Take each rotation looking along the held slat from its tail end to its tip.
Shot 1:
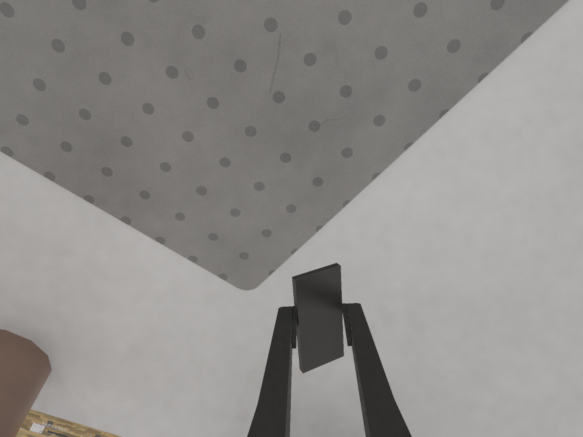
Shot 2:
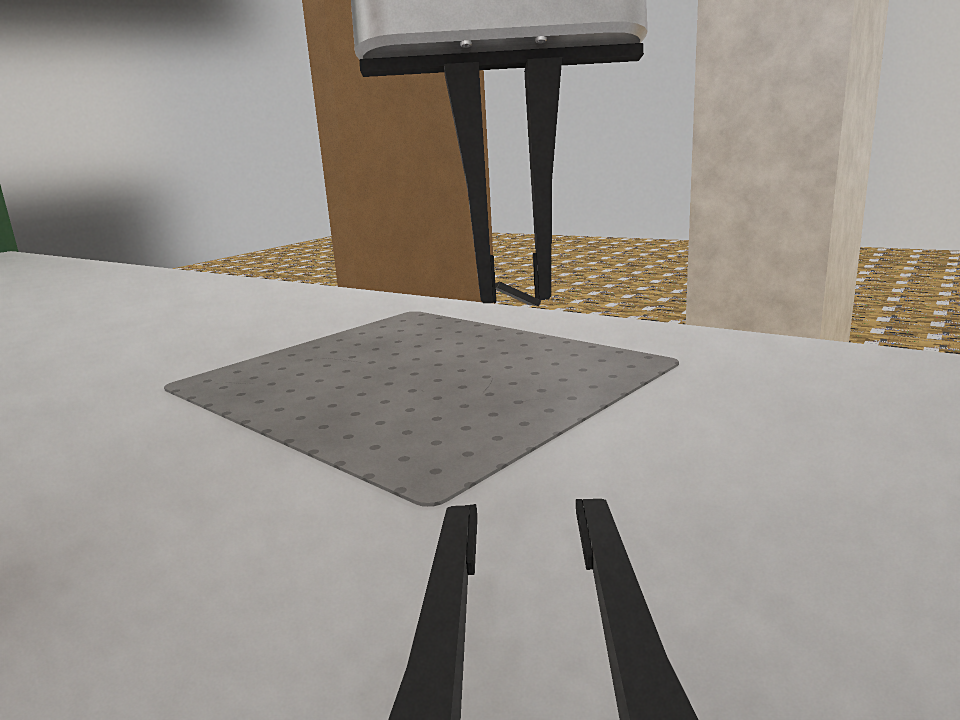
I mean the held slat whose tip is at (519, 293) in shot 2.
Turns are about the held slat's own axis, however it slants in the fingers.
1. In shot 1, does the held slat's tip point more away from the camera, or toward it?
away
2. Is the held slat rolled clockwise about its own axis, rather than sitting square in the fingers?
no
